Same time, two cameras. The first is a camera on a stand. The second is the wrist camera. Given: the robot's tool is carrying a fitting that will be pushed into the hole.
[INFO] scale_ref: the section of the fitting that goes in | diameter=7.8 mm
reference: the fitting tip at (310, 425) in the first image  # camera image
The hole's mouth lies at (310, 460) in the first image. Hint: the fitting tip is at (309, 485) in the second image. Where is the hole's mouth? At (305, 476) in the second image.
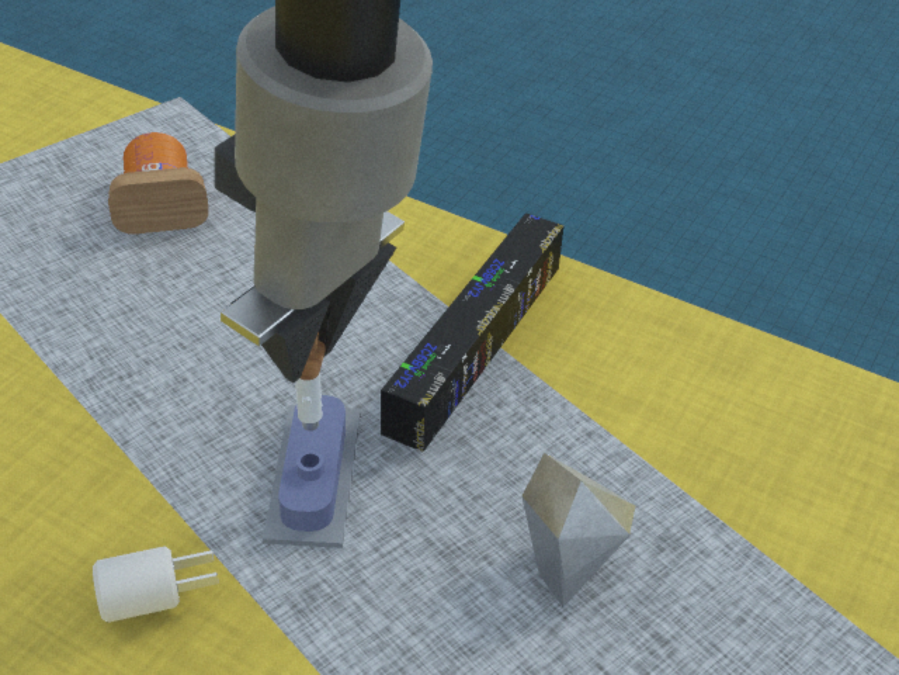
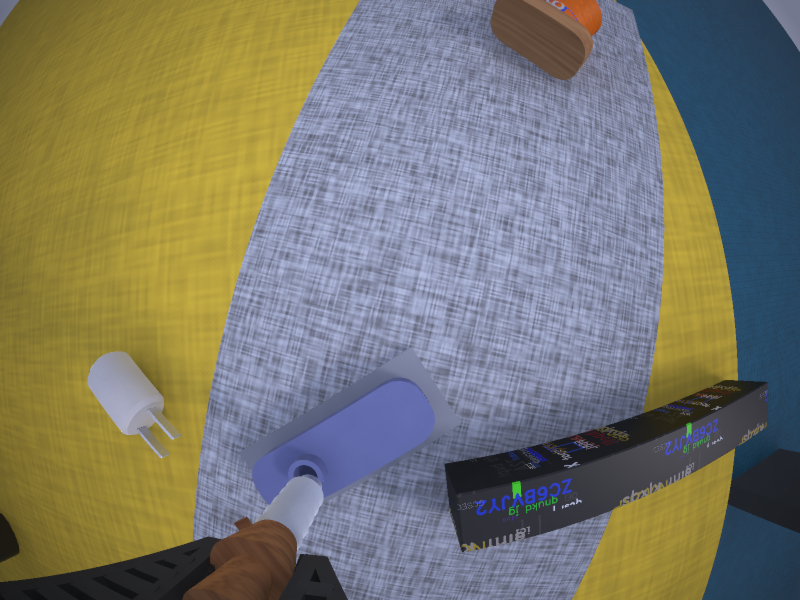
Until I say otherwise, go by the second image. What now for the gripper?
Move the fitting 6.0 mm left and 3.8 mm down in the image. Then guide it straight in.
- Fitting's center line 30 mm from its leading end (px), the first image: (307, 379)
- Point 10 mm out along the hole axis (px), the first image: (309, 446)
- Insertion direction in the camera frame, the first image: [-0.03, 0.74, 0.67]
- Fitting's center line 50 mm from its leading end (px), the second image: (248, 577)
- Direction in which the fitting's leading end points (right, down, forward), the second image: [0.00, 0.13, 0.99]
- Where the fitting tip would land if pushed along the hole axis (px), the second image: (321, 468)
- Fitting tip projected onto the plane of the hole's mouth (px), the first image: (312, 449)
